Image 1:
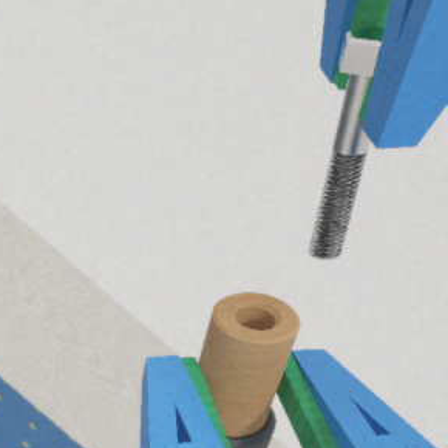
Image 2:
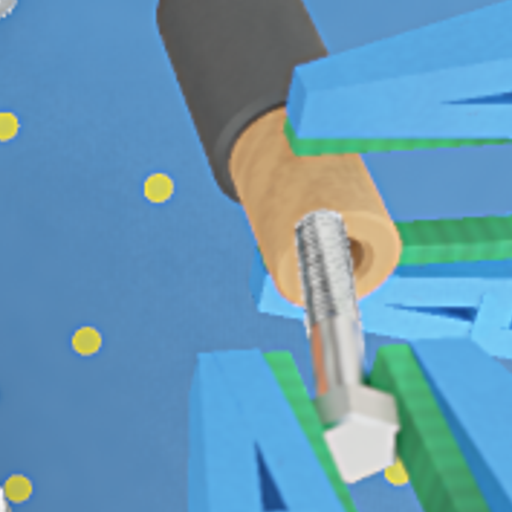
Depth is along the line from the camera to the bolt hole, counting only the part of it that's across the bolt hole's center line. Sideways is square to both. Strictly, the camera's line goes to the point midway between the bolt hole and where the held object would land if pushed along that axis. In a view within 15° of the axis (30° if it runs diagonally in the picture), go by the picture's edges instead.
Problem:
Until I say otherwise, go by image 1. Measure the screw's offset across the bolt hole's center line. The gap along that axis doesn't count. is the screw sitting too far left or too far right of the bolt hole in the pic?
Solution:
too far right
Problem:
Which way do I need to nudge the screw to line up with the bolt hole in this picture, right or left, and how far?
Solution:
Left, 5.3 mm
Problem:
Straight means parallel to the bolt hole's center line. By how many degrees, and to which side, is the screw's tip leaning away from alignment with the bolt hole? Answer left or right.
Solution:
5.2 degrees, right
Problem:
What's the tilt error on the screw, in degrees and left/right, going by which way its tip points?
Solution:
5.2° right
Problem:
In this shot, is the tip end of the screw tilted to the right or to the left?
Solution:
It's tilted to the right.
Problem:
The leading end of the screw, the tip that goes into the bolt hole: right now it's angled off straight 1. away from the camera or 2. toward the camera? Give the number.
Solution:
2
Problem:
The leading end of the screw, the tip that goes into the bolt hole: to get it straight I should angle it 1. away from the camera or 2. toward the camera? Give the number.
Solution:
1
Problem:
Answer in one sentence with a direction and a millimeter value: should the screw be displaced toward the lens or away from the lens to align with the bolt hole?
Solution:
It should be displaced 8.0 mm toward the lens.
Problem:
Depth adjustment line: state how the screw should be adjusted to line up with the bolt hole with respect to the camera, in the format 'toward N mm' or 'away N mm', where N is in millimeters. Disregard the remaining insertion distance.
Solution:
toward 8.0 mm
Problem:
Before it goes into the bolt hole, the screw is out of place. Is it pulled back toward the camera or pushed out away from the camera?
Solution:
Pushed out
